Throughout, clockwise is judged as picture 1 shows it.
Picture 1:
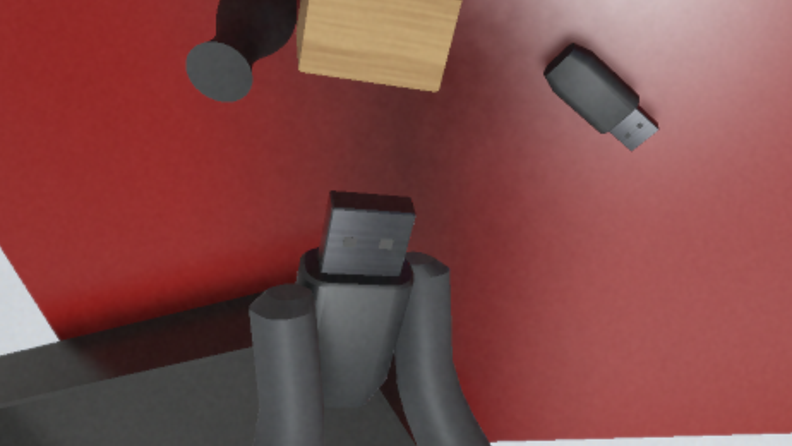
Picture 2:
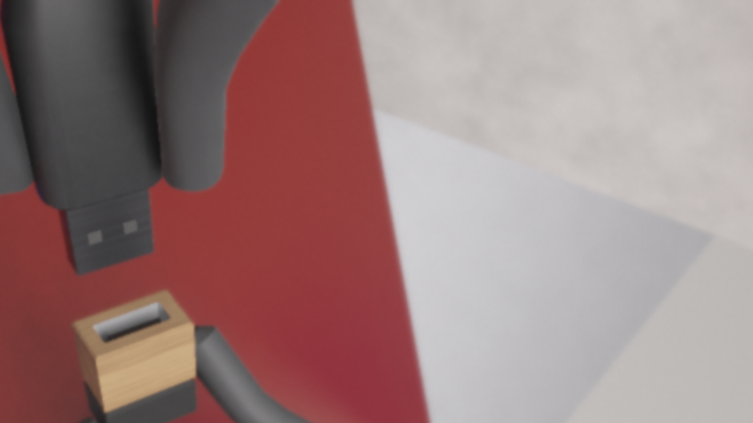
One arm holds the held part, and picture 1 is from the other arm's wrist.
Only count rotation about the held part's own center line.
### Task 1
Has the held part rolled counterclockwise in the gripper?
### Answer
no

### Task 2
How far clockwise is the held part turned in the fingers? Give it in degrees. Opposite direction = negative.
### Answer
25

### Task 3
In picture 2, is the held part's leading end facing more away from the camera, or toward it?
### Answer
away
